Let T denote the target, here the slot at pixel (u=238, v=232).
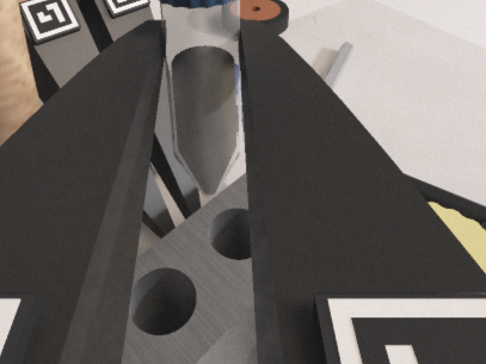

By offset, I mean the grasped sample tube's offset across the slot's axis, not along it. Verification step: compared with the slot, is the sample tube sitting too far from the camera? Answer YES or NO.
NO

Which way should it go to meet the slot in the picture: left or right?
Right

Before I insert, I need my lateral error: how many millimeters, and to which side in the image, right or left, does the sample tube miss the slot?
8 mm, left
